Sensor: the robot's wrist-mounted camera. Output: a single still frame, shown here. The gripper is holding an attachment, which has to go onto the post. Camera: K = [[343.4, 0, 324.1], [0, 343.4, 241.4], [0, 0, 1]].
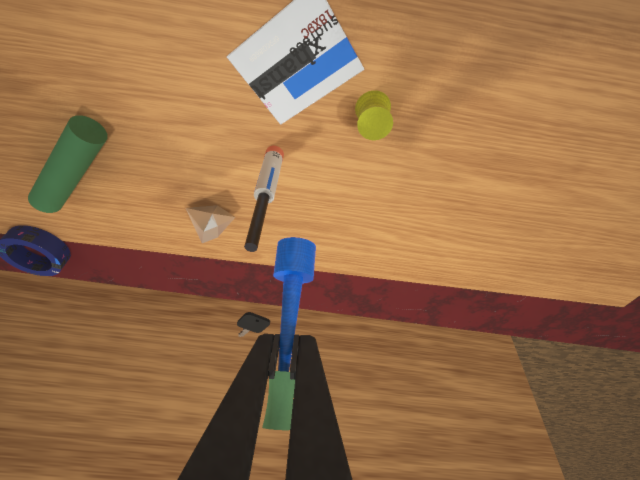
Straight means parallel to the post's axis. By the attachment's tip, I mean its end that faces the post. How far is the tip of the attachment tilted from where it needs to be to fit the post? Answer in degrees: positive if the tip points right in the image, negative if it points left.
-3°

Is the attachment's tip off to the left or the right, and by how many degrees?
The left, 3°

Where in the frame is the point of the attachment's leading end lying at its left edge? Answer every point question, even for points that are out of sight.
(277, 242)

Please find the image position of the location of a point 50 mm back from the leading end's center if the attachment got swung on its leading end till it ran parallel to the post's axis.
(282, 360)

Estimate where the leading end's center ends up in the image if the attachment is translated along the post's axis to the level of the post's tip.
(297, 240)

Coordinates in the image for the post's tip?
(250, 247)

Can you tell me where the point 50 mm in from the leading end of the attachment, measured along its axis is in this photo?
(283, 374)

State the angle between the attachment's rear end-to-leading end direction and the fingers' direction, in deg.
38°

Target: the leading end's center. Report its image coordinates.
(296, 245)

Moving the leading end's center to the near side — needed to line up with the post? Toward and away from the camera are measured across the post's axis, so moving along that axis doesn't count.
no

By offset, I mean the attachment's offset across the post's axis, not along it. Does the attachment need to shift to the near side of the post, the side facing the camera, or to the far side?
far

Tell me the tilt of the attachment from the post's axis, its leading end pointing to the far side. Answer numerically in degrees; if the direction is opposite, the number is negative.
-20

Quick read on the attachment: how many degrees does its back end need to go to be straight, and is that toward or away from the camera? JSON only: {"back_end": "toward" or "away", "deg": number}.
{"back_end": "toward", "deg": 20}

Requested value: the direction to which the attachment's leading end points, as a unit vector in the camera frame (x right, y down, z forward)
[0.06, -0.91, 0.41]

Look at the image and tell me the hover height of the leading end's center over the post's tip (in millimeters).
2.8 mm

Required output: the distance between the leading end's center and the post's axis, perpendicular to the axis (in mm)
21.1 mm
